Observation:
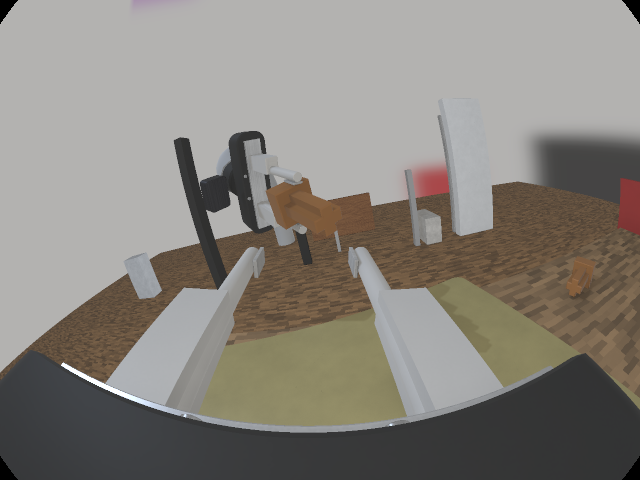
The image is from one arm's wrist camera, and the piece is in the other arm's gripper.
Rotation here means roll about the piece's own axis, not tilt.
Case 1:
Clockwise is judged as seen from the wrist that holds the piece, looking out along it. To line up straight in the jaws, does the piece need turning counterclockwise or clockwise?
counterclockwise
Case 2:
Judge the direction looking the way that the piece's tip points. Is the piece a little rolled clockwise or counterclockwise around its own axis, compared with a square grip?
clockwise
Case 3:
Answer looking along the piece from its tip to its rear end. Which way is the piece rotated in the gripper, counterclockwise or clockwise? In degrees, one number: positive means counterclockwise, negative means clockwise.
+11.0
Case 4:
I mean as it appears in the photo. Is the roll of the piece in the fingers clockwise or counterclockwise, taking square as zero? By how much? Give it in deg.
11.0 deg counterclockwise
